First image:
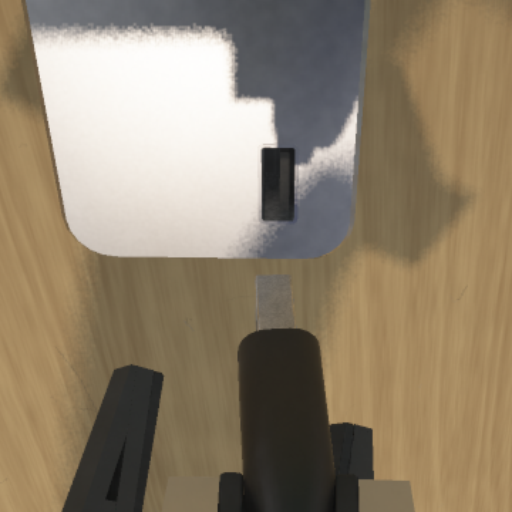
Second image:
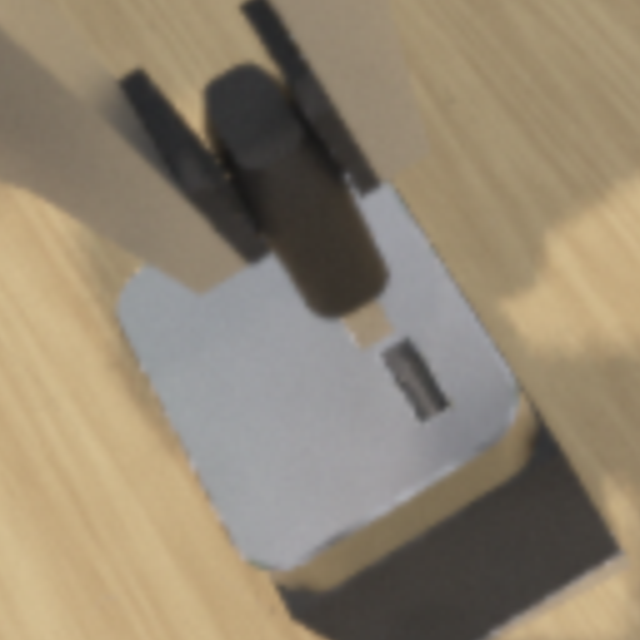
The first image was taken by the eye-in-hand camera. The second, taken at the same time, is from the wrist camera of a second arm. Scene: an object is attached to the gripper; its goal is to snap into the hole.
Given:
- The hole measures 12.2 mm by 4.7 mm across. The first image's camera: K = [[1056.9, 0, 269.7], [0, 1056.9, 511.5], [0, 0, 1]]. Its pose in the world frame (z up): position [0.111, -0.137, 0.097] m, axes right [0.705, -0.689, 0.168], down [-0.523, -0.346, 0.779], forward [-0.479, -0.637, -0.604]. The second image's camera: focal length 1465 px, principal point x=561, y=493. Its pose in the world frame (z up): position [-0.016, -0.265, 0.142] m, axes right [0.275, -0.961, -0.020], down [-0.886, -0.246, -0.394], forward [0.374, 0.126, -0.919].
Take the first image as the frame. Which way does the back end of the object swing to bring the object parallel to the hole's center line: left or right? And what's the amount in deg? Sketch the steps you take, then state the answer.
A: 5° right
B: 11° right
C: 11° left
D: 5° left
Tip at x=272, y=310
30 mm back along its center line: x=288, y=493
If it were straight, that would be at x=266, y=493
The difference has a component of 21.8 px right
At about 9.03 px/mm, that's 21.8 / 9.03 = 2.4 mm
Its back end leans asin(2.4 / 30) = 5° that way, so its tip points left
Final answer: D
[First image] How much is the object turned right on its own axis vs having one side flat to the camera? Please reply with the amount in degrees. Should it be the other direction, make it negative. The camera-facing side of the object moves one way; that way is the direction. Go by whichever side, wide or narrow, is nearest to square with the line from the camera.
4
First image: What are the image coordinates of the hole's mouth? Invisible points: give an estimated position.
x=278, y=185
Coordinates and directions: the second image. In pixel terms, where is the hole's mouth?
x=415, y=379
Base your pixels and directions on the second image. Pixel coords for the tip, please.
x=354, y=303
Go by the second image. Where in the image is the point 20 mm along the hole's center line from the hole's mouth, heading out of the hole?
x=368, y=318
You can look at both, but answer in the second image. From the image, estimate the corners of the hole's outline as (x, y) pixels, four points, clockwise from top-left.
x=379, y=354, x=408, y=335, x=451, y=405, x=421, y=424
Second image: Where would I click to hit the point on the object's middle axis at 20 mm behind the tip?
x=306, y=215
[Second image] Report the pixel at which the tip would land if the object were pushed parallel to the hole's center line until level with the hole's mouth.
x=416, y=384
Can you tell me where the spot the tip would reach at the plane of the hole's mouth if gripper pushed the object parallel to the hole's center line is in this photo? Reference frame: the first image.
x=277, y=189
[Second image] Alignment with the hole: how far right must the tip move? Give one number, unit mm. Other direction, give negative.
-0.2
